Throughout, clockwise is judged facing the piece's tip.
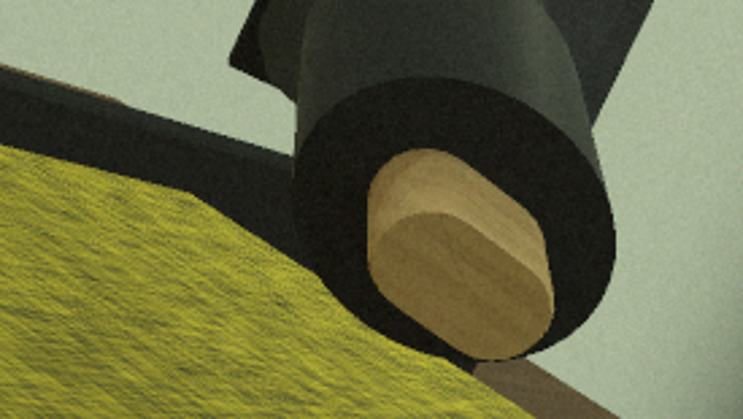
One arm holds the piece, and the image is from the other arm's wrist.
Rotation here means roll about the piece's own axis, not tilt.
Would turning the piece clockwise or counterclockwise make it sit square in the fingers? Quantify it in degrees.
counterclockwise, 13°
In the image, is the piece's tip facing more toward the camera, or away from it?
toward
